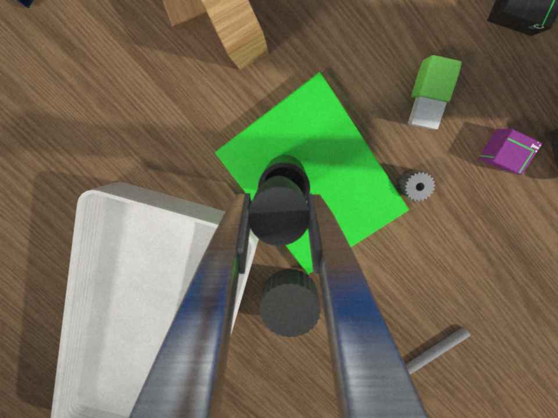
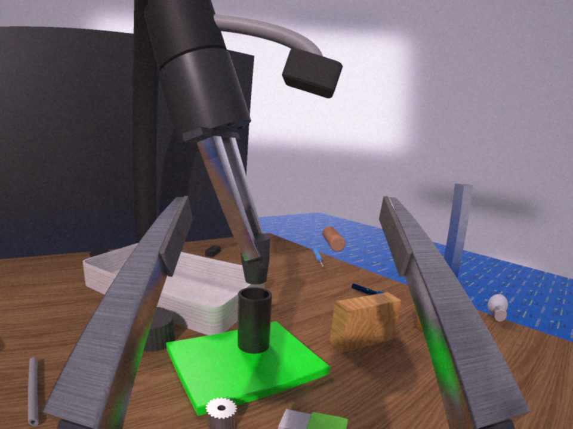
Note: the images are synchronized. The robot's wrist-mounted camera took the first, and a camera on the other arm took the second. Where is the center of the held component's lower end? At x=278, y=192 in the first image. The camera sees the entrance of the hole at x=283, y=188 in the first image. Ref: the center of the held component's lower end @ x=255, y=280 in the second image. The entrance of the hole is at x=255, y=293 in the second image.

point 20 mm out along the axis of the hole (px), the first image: x=283, y=196
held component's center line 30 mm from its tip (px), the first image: x=278, y=211
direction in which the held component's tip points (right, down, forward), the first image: [0.00, -0.31, 0.95]
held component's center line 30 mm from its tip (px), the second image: x=255, y=246
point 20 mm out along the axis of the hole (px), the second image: x=255, y=271
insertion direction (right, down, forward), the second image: [-0.06, 0.98, 0.17]
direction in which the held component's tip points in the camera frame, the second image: [0.00, 0.98, 0.20]
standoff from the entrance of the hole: 11 mm
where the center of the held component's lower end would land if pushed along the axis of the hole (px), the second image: x=255, y=292
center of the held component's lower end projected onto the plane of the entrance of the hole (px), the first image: x=279, y=188

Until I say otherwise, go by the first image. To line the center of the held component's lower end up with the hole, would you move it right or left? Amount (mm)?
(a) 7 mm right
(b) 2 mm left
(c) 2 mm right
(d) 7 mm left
c

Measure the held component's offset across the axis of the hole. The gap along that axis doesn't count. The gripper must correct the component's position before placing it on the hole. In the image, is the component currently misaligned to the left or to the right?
To the left

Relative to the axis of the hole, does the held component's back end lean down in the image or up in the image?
down

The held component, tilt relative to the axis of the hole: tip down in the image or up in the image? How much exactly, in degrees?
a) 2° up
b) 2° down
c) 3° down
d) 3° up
d

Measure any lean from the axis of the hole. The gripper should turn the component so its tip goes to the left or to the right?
So the tip goes to the right.

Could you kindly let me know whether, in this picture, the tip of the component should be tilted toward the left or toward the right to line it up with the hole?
The tip should be tilted toward the right.

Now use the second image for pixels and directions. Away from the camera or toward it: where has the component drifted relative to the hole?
Away from it

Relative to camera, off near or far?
Far

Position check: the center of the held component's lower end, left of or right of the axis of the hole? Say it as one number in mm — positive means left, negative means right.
0
